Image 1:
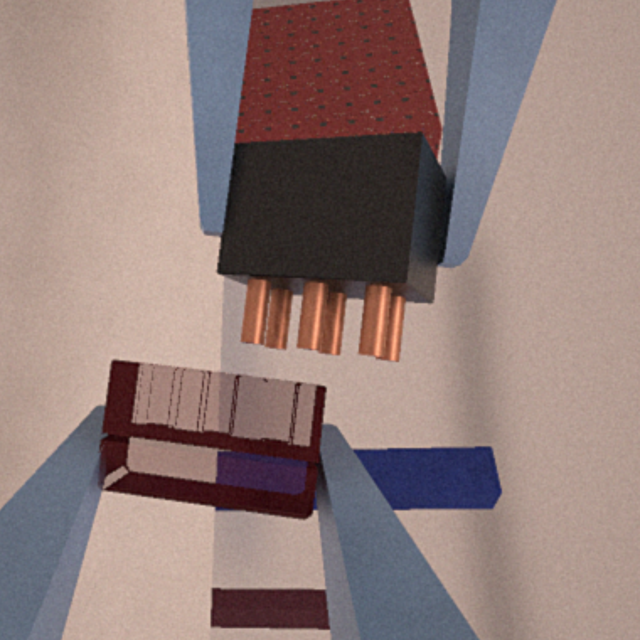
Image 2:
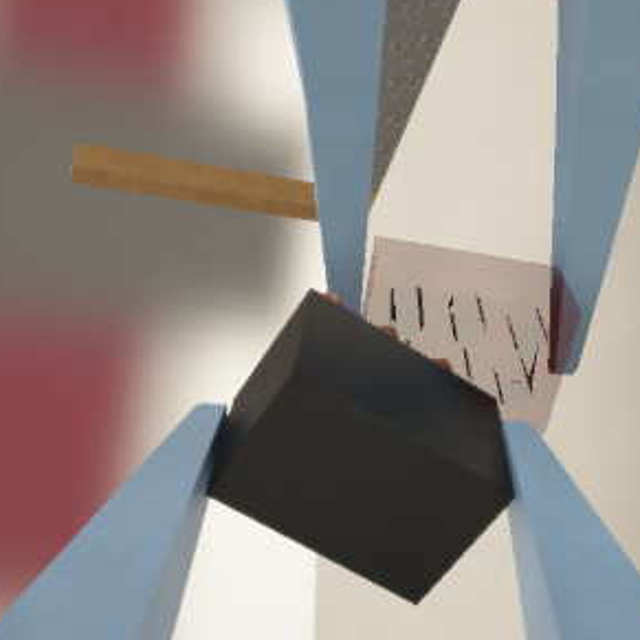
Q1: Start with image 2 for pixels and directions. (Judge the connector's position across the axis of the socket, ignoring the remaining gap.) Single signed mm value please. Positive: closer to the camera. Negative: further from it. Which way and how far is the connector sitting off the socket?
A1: 5
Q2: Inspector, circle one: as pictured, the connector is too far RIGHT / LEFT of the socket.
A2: Left
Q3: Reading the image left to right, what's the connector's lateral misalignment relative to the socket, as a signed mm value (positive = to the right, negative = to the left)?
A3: -18 mm
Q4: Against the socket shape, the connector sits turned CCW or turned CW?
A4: CW
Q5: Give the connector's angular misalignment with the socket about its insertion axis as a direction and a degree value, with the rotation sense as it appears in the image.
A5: clockwise 24 deg
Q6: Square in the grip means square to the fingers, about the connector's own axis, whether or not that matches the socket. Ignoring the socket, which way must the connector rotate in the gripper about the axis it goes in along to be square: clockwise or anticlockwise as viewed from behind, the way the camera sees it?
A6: anticlockwise
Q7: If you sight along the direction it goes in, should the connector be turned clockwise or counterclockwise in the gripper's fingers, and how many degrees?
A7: Counterclockwise, 30 degrees
